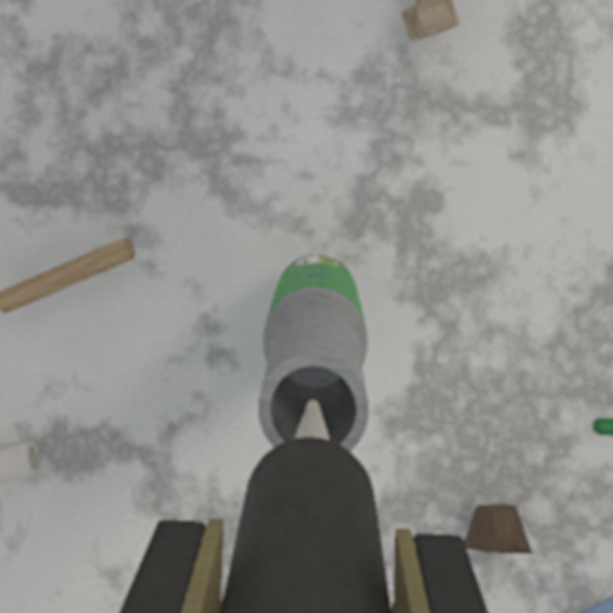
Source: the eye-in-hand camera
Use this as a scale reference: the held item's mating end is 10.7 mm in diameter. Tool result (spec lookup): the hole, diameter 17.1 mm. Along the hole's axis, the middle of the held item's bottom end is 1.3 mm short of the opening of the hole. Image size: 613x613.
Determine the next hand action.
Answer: It's lined up and straight, so slide it straight in.
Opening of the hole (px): (313, 409)
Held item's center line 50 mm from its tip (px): (309, 505)
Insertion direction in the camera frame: [0.05, 0.03, 1.00]
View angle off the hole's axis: 16°
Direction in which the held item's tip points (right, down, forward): [0.05, 0.03, 1.00]
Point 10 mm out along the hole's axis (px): (312, 424)
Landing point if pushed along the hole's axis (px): (313, 404)
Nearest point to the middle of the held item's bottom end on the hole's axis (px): (313, 411)
